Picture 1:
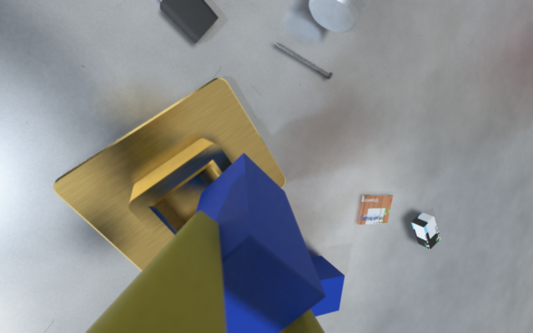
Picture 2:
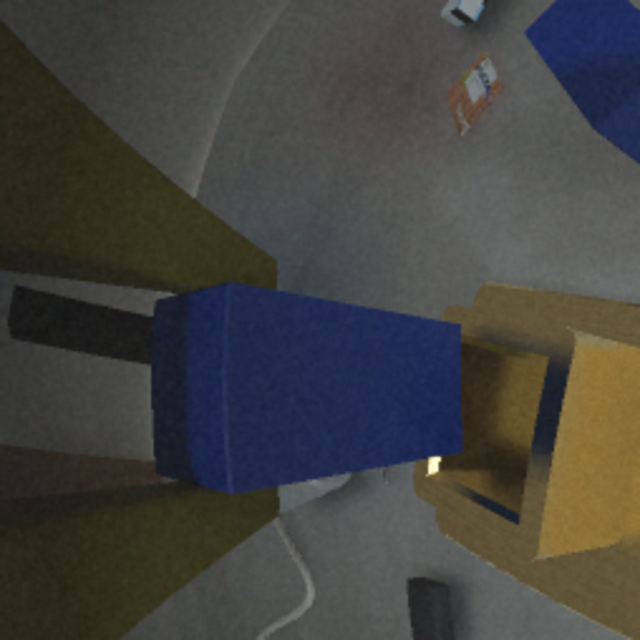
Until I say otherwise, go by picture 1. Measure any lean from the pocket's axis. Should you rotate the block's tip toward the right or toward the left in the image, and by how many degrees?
Toward the left, 17°

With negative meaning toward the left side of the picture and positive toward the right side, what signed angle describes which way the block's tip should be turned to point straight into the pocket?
-17°

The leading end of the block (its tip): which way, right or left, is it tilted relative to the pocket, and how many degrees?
Right, 17°

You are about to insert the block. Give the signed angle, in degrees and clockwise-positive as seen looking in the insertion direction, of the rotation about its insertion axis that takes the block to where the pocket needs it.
+13°

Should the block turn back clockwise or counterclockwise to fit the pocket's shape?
clockwise

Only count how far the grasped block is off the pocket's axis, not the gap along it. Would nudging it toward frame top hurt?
Yes

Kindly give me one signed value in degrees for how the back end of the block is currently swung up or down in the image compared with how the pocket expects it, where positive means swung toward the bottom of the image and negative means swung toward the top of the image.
+8°

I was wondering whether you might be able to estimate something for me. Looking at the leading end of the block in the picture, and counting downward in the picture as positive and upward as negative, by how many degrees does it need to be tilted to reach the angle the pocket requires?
+8°

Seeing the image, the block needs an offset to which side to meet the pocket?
The left
